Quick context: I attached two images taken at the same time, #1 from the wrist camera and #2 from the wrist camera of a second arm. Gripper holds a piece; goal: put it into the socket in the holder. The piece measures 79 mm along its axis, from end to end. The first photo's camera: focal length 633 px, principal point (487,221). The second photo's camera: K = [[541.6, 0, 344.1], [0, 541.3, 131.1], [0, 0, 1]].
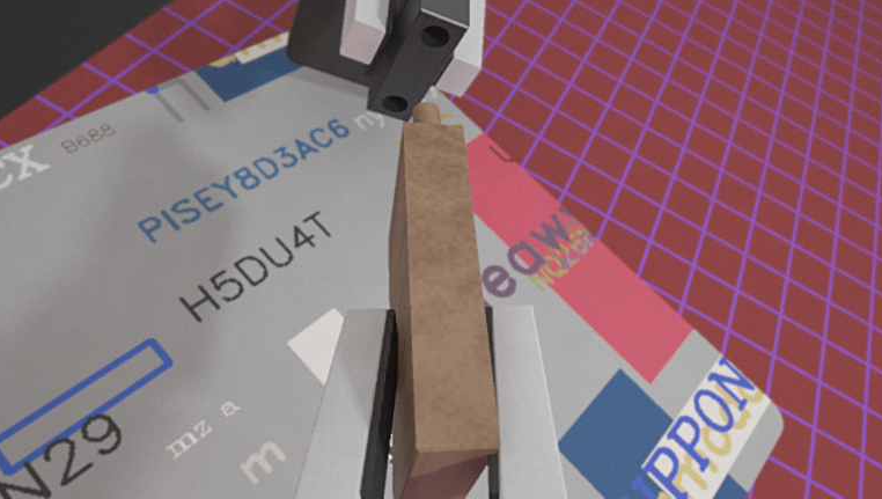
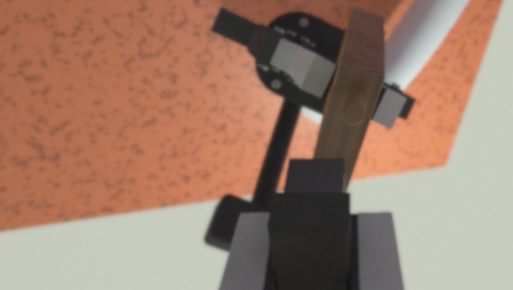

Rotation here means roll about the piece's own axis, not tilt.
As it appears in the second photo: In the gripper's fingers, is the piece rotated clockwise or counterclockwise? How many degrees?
counterclockwise, 11.3°

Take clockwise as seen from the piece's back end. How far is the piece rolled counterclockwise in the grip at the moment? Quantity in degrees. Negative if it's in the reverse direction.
-11.3

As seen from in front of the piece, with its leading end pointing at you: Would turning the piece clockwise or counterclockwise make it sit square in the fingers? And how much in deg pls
clockwise, 11.3°
